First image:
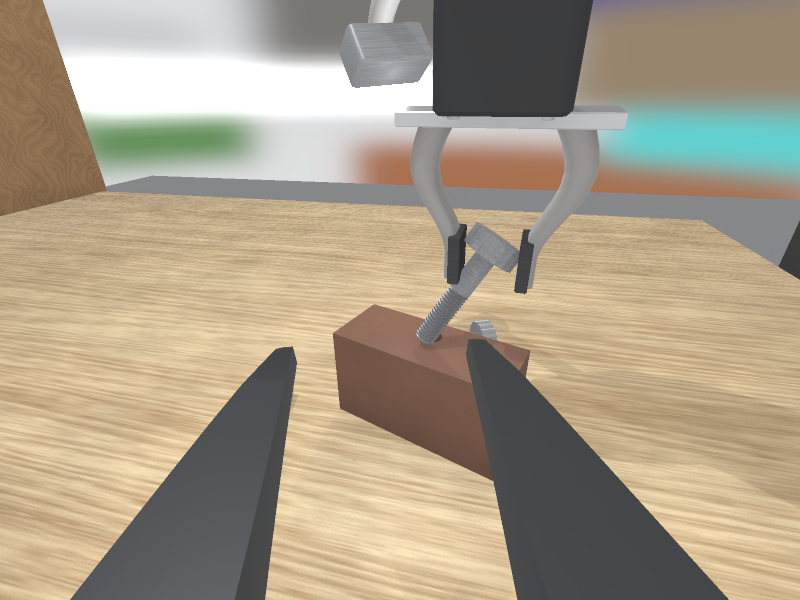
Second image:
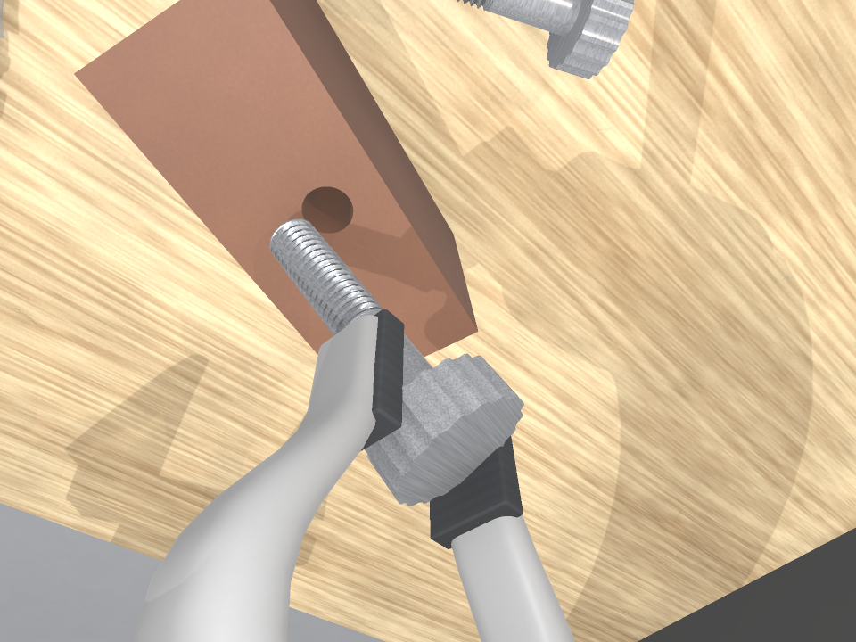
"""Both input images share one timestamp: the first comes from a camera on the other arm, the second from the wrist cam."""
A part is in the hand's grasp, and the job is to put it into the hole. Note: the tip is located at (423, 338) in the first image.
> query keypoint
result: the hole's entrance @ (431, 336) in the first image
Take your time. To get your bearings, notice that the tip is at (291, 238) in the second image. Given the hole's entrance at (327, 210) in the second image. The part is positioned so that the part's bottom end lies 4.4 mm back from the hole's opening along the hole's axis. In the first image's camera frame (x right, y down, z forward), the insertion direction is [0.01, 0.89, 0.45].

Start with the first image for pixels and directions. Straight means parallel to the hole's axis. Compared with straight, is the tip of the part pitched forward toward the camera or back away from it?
The tip is pitched forward toward the camera.
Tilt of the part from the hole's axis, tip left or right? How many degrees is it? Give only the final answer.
32.9° left
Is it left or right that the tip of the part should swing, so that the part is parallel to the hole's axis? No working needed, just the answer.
Right
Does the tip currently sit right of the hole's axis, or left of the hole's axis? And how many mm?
4.6 mm left
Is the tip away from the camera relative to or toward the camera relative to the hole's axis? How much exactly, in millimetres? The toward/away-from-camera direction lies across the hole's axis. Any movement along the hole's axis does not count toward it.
9.0 mm toward
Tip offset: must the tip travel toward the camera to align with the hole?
No
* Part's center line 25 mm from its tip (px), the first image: (450, 303)
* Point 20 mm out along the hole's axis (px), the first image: (432, 306)
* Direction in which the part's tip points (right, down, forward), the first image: [-0.54, 0.77, 0.33]
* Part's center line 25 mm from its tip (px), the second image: (344, 304)
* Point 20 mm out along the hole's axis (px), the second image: (322, 251)
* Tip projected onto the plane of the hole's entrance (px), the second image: (293, 229)
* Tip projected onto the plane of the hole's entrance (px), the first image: (423, 344)
